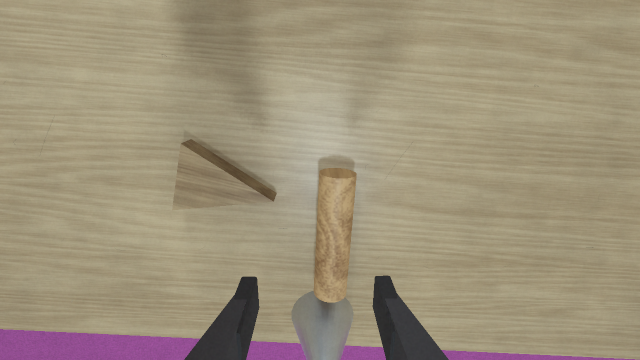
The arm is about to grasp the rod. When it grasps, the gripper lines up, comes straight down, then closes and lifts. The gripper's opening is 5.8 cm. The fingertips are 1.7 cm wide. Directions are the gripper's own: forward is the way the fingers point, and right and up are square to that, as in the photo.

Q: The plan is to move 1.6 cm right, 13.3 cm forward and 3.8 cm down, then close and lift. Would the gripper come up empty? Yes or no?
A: Yes

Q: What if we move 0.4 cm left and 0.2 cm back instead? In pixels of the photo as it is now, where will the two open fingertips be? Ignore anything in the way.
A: (249, 295) and (365, 294)

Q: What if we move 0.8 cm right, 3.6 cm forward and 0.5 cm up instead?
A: (282, 246) and (376, 245)
